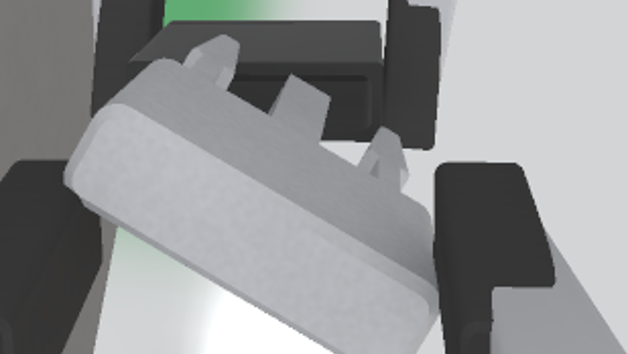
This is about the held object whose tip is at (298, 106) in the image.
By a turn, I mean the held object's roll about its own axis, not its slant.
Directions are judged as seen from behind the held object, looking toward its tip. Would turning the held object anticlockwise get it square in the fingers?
yes
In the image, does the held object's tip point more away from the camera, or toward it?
away
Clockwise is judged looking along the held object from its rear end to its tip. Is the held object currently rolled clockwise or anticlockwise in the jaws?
clockwise
